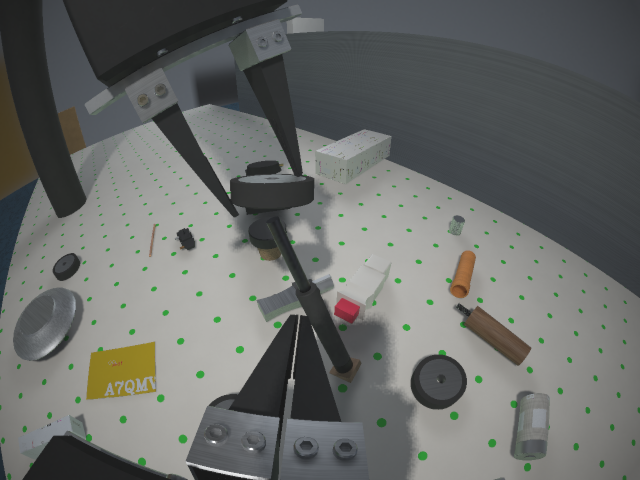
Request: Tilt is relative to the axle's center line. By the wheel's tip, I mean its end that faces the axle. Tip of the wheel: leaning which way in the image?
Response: Left

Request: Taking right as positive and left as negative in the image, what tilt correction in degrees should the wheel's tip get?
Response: 22.7°

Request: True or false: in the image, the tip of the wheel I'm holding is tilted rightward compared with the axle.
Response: False

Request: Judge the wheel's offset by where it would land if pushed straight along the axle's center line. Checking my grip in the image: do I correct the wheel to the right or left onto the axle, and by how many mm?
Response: Left, 4 mm

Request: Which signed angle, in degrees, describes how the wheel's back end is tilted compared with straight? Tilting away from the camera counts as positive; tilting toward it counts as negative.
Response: +2.2°

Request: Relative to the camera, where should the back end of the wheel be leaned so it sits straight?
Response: Toward the camera
